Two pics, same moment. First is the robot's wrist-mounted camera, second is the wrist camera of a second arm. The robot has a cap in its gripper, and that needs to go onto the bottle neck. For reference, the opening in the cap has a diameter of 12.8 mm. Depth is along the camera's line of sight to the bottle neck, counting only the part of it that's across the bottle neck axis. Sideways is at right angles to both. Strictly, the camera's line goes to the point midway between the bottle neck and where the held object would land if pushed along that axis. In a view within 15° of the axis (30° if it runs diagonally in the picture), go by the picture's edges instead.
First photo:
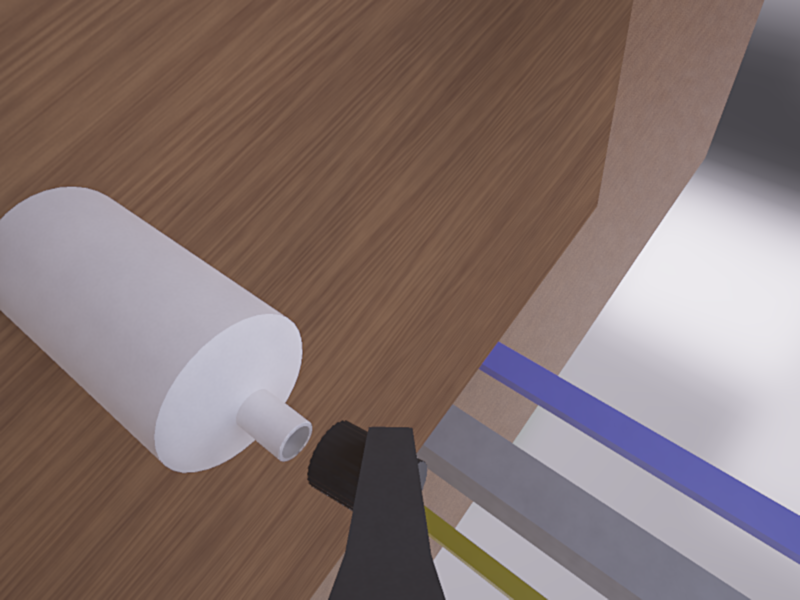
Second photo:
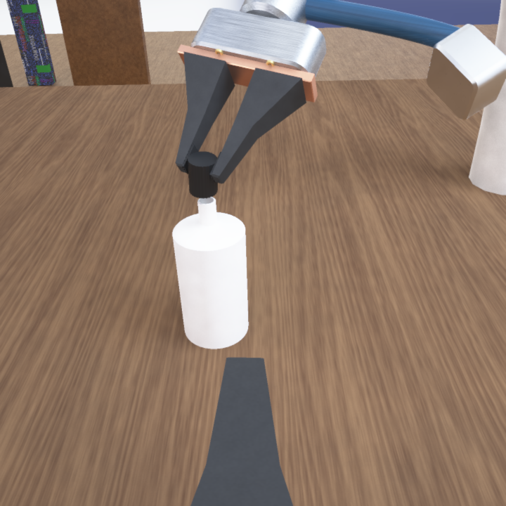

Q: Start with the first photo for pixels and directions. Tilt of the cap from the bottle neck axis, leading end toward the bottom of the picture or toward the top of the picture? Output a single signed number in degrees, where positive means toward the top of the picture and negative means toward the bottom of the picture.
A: -7

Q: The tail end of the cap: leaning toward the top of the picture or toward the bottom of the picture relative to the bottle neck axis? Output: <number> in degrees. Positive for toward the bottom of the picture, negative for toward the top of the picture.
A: -7

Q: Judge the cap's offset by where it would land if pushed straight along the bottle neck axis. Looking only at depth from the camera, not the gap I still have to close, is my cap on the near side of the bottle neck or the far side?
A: It's on the far side.

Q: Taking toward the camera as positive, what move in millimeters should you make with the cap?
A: 1.2 mm
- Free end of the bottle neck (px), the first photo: (296, 442)
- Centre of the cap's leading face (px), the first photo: (330, 453)
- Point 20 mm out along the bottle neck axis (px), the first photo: (357, 491)
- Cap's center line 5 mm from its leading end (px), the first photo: (347, 462)
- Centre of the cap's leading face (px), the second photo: (203, 190)
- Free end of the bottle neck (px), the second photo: (206, 200)
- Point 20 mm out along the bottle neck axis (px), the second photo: (204, 170)
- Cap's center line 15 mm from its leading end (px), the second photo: (202, 169)
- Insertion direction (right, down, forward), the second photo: [0.02, 0.83, 0.56]
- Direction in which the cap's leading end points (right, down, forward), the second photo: [-0.04, 0.75, 0.66]
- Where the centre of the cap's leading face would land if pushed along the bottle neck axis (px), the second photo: (204, 202)
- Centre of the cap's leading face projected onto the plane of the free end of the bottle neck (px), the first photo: (305, 433)

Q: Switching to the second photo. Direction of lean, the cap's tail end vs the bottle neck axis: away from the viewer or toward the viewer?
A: Toward

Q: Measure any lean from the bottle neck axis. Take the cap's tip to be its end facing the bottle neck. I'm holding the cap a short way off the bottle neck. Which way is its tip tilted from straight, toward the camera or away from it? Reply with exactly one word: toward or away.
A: away

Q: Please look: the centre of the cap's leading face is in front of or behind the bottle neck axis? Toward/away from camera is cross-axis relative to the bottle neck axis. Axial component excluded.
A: In front

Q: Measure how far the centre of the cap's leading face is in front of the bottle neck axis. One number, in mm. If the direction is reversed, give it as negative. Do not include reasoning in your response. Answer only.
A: 2.8
